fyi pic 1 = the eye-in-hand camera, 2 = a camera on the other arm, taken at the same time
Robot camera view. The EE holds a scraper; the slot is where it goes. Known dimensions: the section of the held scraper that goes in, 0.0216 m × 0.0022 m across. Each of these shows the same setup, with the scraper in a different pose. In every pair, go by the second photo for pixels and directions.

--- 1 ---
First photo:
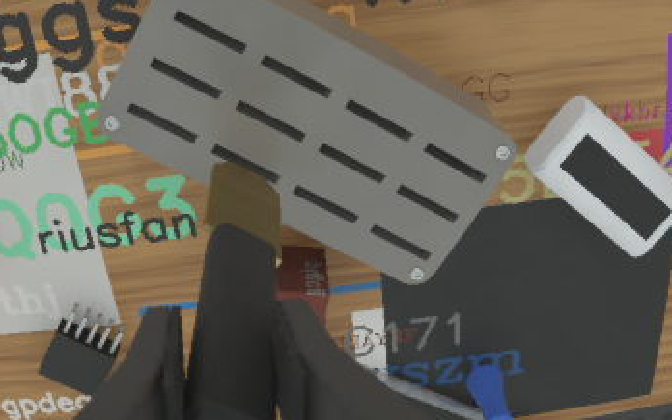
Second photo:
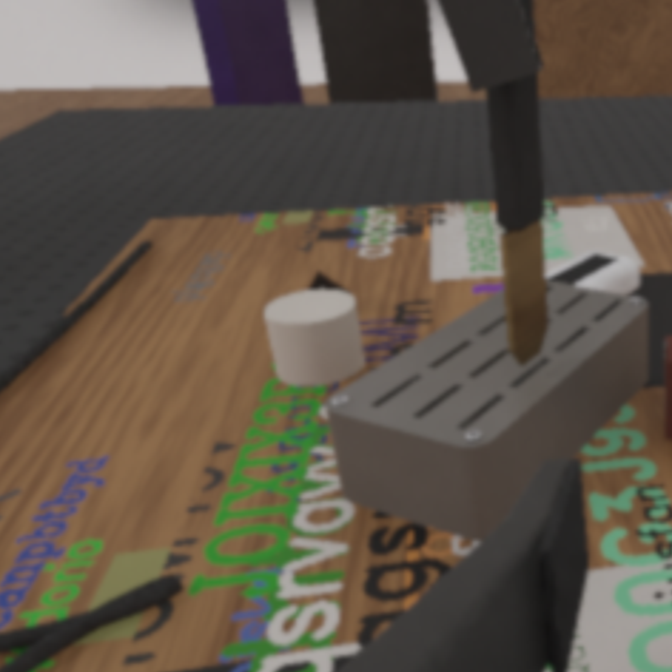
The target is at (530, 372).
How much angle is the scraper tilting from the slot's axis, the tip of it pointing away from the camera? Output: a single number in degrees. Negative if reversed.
0
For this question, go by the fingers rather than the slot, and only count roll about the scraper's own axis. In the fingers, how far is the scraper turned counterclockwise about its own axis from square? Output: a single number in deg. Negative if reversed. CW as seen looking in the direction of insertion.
-30
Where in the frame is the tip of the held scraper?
(530, 359)
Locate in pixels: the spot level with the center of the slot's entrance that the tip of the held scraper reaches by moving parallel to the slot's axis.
(531, 371)

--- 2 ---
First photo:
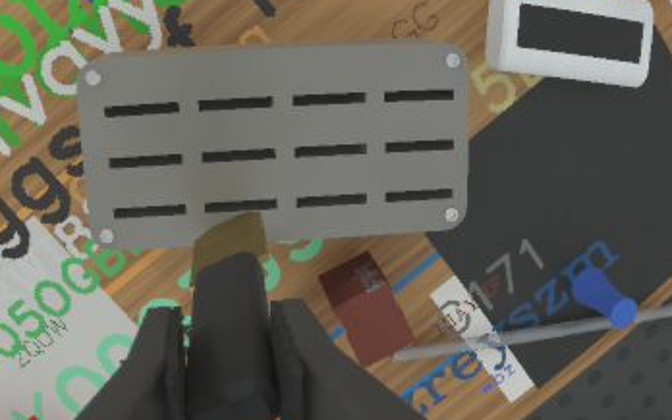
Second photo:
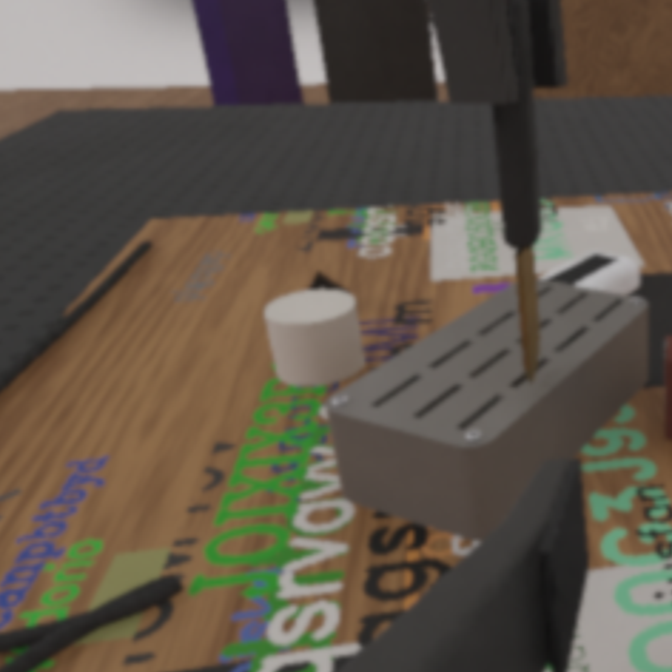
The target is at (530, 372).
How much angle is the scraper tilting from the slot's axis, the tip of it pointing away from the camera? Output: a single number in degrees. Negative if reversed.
2
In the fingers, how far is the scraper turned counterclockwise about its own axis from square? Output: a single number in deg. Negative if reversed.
23
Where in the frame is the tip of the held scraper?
(533, 374)
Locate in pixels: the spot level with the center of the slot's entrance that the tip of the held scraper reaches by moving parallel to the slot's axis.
(534, 380)

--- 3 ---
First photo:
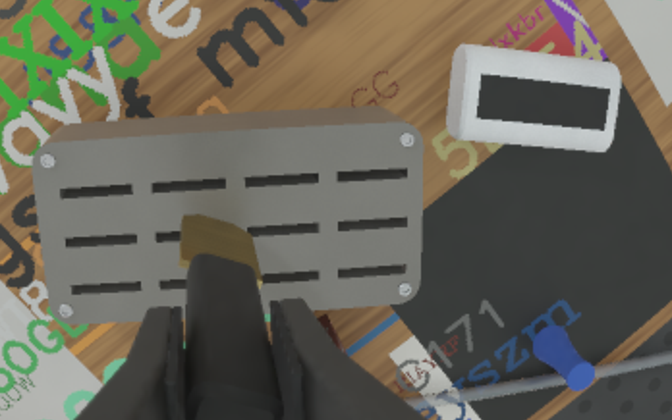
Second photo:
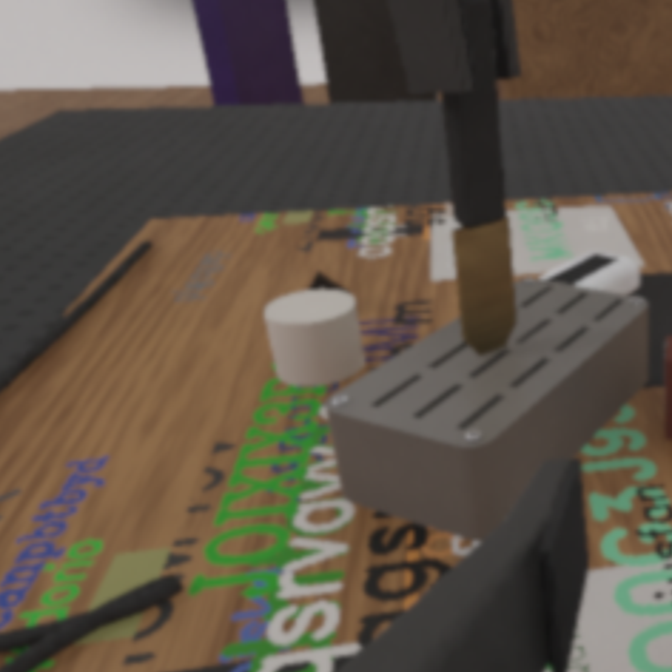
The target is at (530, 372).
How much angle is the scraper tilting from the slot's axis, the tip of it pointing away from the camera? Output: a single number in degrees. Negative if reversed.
0
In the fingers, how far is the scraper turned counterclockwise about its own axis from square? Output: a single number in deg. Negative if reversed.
-20
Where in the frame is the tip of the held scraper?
(491, 351)
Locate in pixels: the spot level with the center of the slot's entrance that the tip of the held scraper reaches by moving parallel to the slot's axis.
(491, 351)

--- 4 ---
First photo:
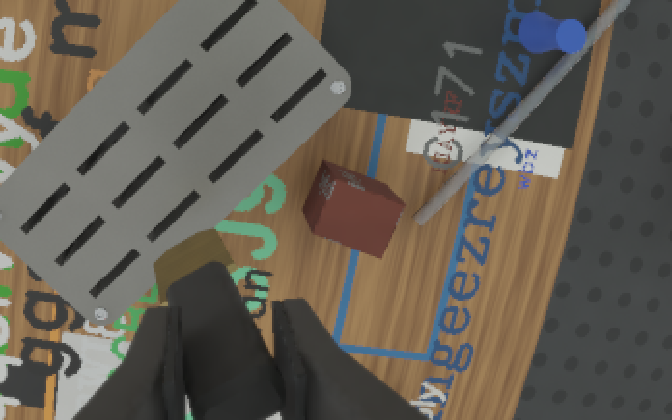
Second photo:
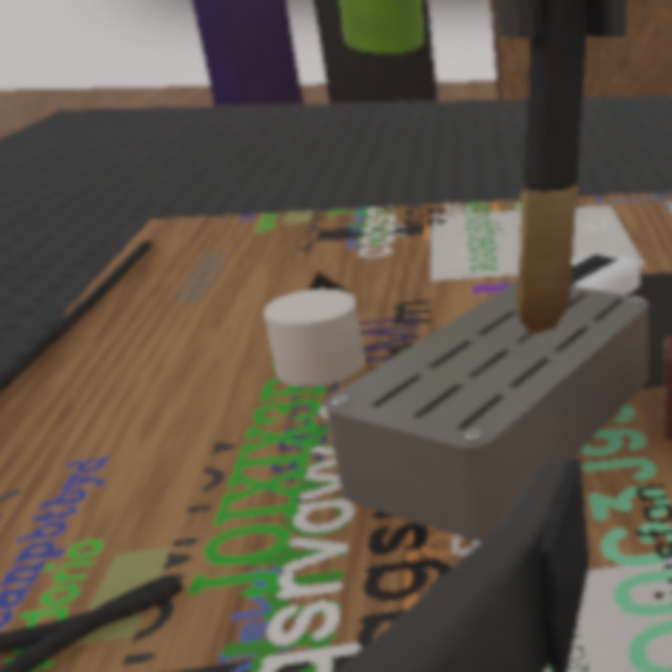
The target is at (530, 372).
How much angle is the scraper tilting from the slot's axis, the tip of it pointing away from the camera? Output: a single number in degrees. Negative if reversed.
-4
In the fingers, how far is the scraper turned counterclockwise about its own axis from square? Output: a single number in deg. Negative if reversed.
26
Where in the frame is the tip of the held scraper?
(542, 331)
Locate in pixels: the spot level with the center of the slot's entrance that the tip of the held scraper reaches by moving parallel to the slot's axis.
(545, 375)

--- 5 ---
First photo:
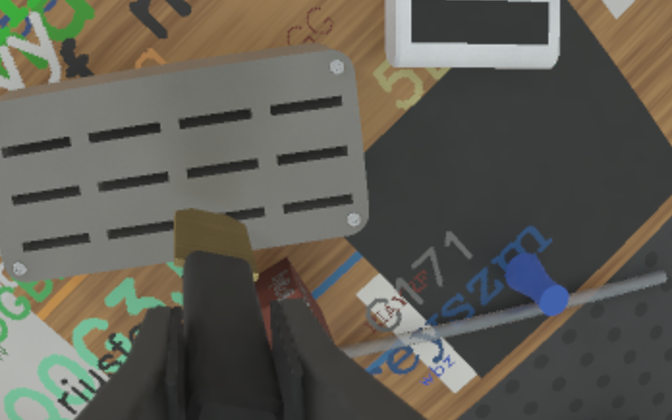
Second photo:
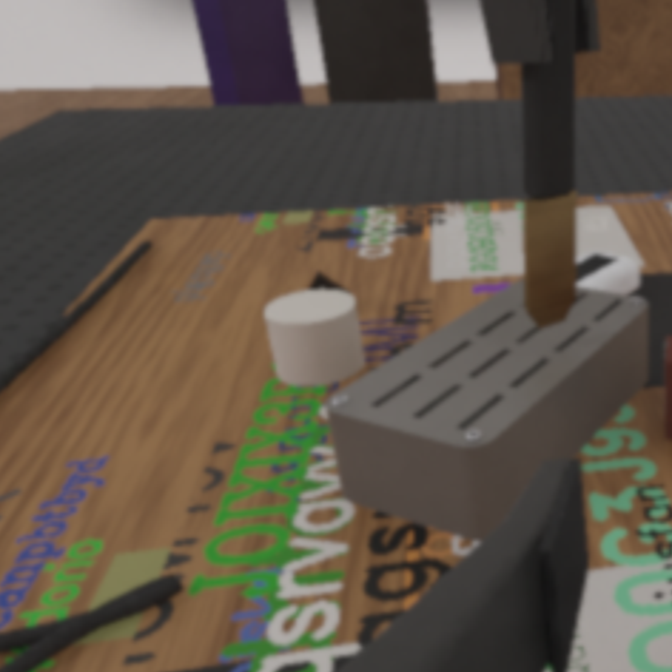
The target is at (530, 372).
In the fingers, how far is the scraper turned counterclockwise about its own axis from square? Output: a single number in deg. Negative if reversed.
-16
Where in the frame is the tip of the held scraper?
(551, 324)
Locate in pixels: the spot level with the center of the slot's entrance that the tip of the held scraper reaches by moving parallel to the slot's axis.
(552, 343)
